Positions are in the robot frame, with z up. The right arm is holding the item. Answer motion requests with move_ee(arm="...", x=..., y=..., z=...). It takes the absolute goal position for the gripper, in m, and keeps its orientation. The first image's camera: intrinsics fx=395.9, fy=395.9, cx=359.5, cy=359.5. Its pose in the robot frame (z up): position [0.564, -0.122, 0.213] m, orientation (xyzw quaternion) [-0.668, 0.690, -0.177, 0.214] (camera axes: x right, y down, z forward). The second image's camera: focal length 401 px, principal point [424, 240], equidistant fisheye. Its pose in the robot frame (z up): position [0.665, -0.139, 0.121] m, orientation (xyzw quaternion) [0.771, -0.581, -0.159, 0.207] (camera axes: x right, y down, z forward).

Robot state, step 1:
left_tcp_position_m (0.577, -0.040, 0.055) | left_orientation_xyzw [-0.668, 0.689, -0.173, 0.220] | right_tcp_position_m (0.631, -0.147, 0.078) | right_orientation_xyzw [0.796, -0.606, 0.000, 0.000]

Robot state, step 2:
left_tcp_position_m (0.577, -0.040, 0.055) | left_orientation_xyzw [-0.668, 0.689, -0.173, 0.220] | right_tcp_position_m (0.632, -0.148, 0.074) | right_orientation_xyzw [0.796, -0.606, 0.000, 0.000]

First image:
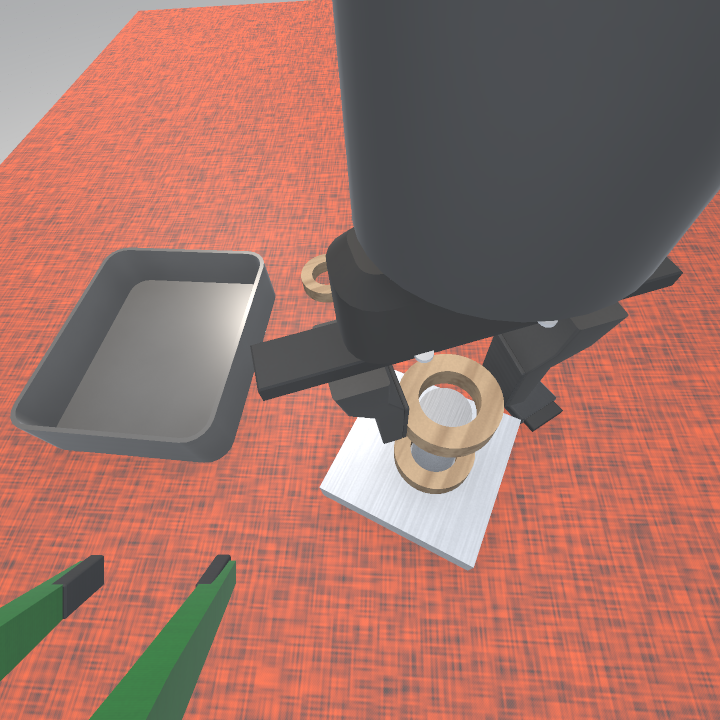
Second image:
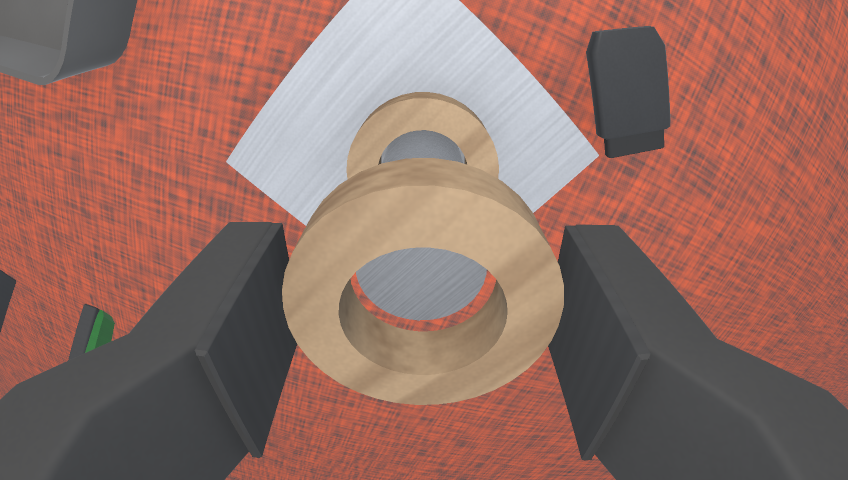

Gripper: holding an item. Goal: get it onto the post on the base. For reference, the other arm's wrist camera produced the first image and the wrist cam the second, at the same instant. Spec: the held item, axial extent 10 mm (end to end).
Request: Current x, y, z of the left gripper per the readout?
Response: (0.577, -0.040, 0.055)
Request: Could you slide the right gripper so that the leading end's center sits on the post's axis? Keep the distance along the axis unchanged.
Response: move_ee(arm="right", x=0.632, y=-0.148, z=0.074)
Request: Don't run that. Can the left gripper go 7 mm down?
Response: move_ee(arm="left", x=0.577, y=-0.040, z=0.048)
